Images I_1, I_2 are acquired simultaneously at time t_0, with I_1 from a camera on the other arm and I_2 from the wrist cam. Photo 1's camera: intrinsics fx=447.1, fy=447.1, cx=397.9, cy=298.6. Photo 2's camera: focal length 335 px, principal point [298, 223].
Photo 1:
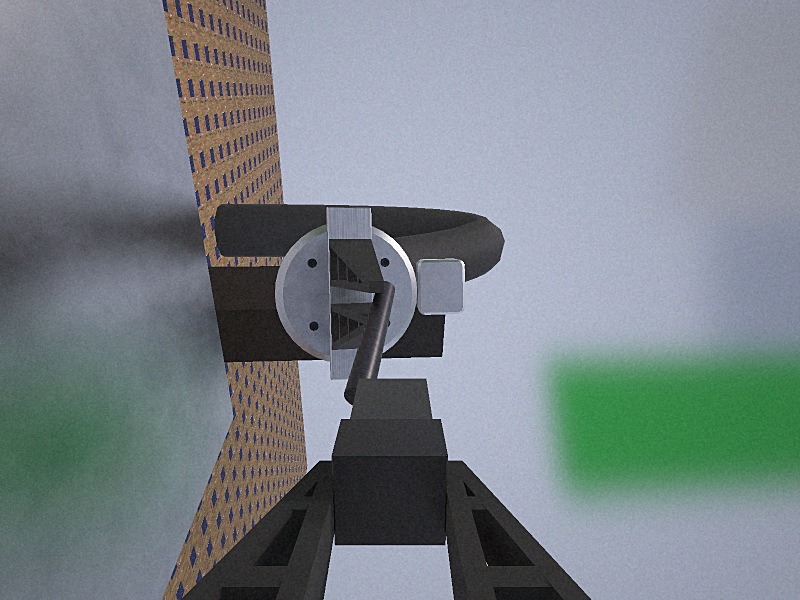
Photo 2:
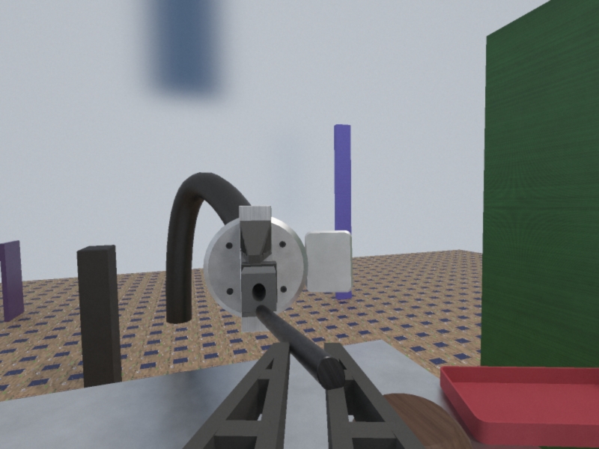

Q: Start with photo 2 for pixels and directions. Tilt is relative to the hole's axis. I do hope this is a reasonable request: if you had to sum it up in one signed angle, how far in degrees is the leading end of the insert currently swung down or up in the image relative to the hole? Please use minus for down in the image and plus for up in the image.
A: -4.2°
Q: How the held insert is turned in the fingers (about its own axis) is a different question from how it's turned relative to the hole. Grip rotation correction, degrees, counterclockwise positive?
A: -28.0°
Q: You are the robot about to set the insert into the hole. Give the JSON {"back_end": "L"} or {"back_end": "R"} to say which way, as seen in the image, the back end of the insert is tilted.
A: {"back_end": "R"}
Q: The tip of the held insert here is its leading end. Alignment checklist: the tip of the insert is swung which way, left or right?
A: left
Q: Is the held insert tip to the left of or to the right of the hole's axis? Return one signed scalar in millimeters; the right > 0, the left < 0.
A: 2
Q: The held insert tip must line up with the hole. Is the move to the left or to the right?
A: Left
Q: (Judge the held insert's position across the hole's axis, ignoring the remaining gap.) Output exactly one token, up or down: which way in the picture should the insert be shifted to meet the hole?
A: up
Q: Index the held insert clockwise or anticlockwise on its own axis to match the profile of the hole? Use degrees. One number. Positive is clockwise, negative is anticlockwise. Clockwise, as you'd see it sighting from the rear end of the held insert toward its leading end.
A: 26.3
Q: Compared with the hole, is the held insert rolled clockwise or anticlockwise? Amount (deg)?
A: 26.3 degrees anticlockwise
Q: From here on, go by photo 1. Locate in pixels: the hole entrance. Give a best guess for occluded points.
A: [392, 405]
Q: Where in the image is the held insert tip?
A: [358, 398]
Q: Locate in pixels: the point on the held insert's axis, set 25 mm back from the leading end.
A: [369, 351]
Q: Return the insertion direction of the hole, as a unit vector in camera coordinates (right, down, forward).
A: [0.00, 0.22, -0.98]
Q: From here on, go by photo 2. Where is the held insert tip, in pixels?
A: [262, 313]
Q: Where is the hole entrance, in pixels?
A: [258, 292]
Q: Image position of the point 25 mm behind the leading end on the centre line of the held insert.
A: [275, 324]
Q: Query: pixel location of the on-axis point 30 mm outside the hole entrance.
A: [258, 307]
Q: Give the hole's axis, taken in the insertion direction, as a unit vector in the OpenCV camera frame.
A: [-0.11, 0.02, 0.99]
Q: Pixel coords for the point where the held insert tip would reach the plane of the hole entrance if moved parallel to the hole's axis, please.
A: [262, 313]
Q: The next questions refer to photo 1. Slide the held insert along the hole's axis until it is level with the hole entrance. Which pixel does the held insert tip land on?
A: [357, 399]
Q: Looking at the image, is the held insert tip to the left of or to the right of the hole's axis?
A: Left
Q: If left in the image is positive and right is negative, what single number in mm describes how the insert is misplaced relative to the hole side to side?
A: +9 mm
